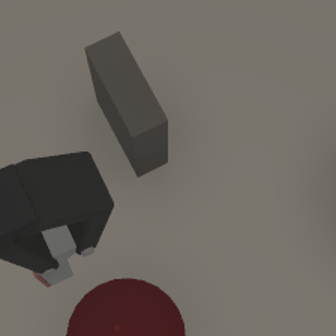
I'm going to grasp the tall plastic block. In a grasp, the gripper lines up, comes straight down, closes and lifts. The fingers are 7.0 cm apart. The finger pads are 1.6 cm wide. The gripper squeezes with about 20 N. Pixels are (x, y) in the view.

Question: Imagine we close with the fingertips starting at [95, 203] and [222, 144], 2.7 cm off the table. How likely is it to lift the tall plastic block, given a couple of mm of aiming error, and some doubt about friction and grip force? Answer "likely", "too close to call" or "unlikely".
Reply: unlikely
